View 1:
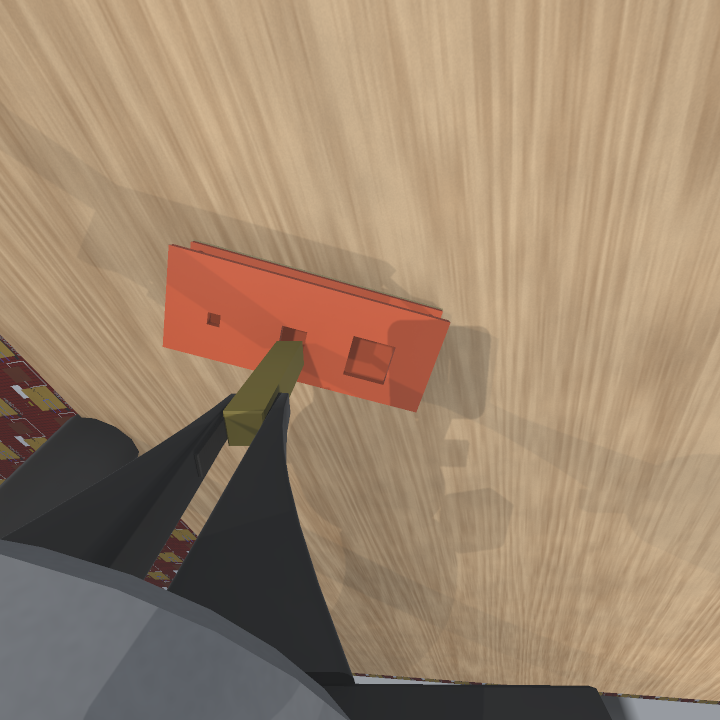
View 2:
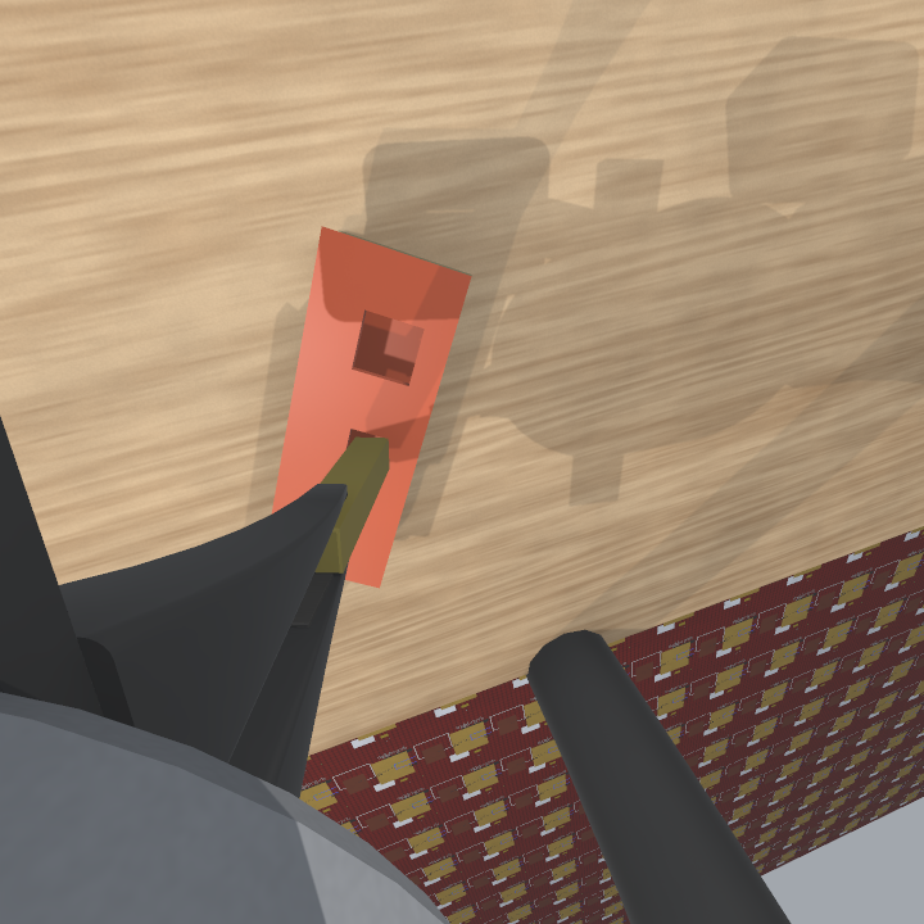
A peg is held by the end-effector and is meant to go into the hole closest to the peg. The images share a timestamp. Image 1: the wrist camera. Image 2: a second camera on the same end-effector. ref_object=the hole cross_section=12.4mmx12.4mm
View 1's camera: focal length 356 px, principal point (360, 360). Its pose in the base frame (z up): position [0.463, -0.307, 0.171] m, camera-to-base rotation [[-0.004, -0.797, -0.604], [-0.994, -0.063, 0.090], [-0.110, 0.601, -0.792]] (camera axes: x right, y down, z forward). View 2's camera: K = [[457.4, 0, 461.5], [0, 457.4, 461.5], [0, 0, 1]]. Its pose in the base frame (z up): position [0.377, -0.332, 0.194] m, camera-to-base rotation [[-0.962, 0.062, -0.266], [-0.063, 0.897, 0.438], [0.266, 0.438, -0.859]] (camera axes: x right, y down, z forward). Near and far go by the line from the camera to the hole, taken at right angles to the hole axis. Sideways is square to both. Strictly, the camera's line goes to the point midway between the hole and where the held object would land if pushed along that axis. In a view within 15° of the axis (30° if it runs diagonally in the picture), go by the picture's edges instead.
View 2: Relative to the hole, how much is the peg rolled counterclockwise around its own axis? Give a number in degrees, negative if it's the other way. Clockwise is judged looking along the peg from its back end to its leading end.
+16

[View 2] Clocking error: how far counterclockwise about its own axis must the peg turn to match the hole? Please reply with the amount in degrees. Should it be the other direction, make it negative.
-16

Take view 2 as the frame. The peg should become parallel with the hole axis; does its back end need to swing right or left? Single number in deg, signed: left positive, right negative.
-2

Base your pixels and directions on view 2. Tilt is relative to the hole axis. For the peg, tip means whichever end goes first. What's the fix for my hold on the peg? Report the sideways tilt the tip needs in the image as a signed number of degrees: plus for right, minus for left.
-2°

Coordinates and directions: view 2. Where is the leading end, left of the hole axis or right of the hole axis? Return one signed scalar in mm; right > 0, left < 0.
+4.0
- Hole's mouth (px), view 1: (292, 340)
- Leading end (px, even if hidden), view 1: (290, 352)
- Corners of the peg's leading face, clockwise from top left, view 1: (278, 341), (301, 341), (303, 363), (280, 363)
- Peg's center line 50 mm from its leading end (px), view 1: (262, 400)
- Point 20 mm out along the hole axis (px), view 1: (282, 355)
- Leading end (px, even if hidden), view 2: (373, 452)
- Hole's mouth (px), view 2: (363, 447)
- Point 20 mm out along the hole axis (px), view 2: (352, 468)
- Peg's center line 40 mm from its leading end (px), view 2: (346, 498)
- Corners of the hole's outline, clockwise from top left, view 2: (350, 428), (383, 437), (375, 466), (344, 457)
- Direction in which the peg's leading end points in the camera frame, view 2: [0.01, -0.35, 0.94]
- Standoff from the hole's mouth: 4.5 mm
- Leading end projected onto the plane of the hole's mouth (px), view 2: (375, 448)
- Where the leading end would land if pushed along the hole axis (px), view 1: (292, 349)
